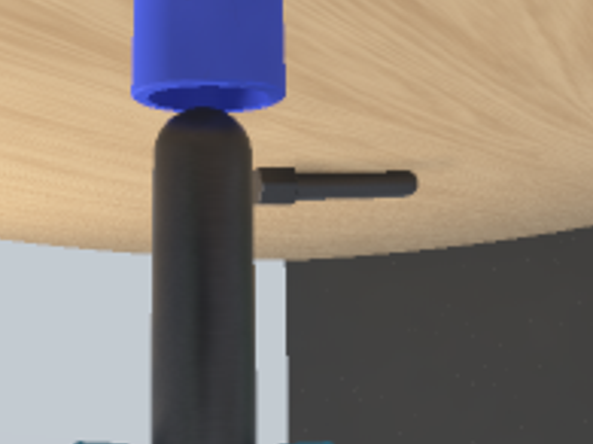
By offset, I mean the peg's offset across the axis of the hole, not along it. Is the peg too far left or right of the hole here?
left
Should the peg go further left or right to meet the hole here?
right
